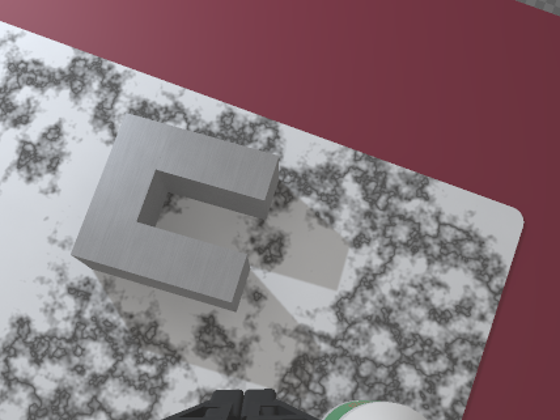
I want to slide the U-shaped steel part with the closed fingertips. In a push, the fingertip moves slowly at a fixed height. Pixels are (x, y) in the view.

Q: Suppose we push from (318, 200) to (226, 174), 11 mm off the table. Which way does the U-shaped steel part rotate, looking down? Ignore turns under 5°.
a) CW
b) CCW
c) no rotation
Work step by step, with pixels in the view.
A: In the view, it goes mostly left.
The center of mass is at (174, 212).
The push's line passes above the center of mass.
Pushing left, above the center of mass, turns it counterclockwise.
Answer: b
